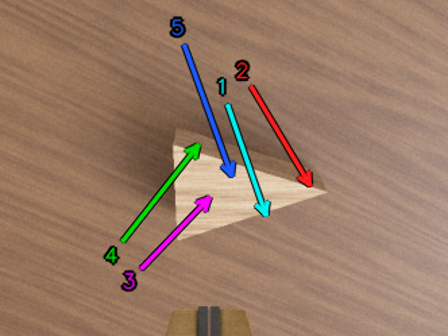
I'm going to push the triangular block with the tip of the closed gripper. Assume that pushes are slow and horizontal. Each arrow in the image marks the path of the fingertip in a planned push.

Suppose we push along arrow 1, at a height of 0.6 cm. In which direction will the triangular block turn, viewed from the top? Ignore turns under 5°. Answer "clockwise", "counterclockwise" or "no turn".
clockwise
